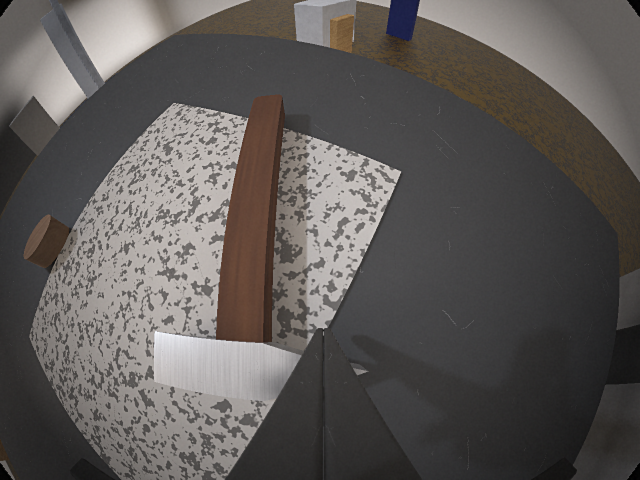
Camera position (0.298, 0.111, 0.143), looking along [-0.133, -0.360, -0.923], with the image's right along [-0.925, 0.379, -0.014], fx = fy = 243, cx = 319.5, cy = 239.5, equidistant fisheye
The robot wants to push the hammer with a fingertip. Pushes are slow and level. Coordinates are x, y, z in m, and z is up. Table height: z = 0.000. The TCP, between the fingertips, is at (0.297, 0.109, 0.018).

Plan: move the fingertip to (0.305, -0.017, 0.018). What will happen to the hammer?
It slides, and turns counterclockwise by about 10° (seen from above).

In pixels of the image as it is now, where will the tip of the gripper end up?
(244, 158)
